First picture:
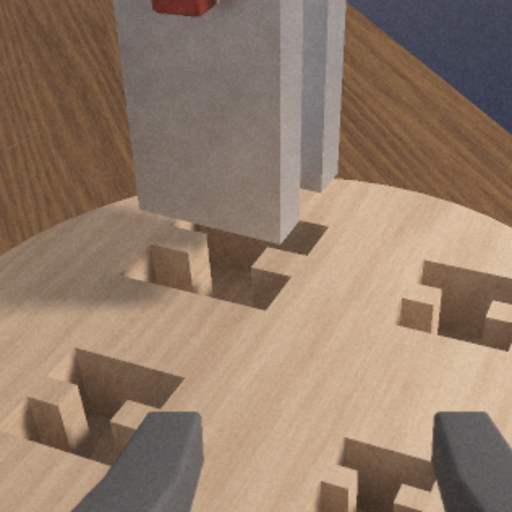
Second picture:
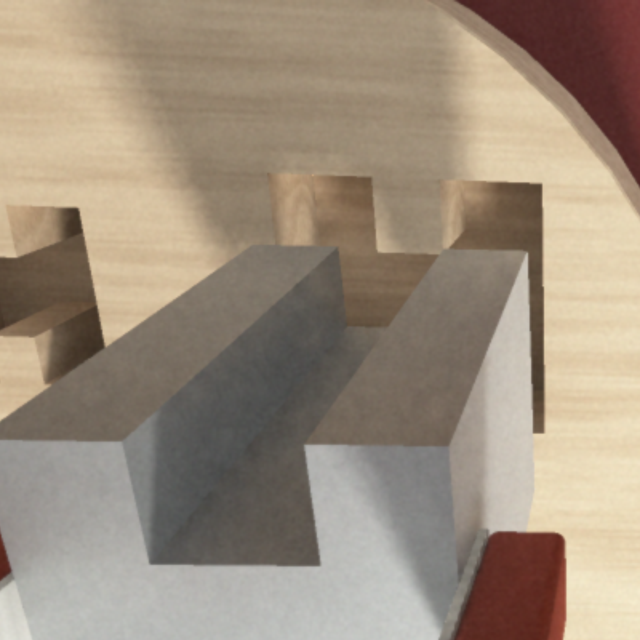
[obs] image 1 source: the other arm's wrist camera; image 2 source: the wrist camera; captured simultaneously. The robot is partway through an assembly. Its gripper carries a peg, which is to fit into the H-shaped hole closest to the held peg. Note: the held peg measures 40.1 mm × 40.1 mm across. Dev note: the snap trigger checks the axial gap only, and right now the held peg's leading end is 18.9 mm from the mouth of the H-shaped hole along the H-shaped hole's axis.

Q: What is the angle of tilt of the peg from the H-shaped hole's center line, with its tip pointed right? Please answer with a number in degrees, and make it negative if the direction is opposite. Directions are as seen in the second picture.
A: 0
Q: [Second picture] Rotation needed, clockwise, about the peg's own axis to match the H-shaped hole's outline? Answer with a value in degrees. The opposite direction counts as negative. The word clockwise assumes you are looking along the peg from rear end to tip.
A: 1
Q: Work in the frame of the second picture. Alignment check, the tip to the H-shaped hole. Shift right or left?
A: left
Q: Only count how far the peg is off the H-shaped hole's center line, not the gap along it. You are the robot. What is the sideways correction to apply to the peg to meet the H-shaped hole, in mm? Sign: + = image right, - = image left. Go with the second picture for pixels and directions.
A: -1.8 mm
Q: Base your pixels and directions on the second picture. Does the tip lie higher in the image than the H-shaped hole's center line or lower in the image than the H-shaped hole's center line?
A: lower
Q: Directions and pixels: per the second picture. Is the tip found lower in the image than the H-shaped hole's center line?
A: yes
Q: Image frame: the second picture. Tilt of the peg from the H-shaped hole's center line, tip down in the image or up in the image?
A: up
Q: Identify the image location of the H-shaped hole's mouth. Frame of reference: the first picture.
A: (227, 249)
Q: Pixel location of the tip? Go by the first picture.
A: (242, 190)
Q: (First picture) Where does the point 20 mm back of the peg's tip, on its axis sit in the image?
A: (239, 120)
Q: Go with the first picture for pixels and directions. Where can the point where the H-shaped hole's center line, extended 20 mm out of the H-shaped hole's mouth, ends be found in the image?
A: (222, 186)
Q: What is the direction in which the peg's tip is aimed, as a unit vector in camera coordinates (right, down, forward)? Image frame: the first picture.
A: [-0.03, 0.74, 0.67]
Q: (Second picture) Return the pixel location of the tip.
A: (402, 374)
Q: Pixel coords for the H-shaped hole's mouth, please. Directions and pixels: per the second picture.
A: (413, 310)
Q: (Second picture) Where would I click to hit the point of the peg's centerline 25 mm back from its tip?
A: (361, 443)
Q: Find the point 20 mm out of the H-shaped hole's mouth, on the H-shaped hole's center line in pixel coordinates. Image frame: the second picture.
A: (385, 345)
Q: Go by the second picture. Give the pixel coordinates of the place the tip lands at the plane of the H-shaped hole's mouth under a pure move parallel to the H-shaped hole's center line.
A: (427, 338)
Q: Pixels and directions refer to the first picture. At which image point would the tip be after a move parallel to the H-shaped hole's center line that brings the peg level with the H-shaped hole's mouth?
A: (246, 249)
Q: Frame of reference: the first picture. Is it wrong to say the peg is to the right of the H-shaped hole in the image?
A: No
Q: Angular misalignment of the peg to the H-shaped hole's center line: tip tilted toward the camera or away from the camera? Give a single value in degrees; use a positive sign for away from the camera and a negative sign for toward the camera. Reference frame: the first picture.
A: 1
